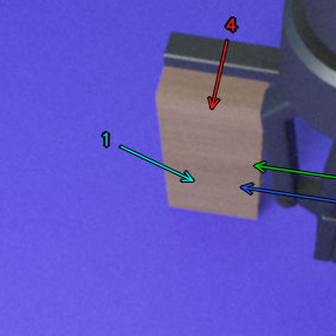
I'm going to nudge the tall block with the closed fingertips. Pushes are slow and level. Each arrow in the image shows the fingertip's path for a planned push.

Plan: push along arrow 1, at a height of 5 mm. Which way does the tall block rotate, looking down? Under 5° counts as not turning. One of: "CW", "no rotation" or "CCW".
no rotation
